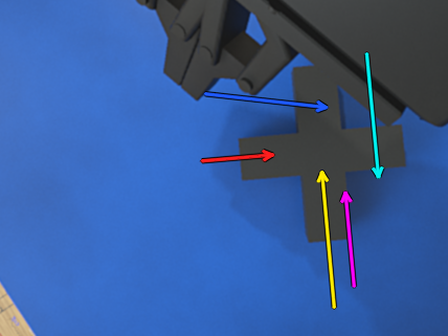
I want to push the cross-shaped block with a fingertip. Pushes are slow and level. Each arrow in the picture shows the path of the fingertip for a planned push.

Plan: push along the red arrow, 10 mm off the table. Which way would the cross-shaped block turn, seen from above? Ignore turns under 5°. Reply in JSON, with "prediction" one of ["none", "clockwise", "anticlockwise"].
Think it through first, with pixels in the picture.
The push goes from [202, 160] to [272, 154].
In the picture, it goes mostly right.
The center of mass is at [319, 151].
The push's line passes through the center of mass.
Pushing right, through the center of mass, slides it with almost no turn.
Answer: {"prediction": "none"}
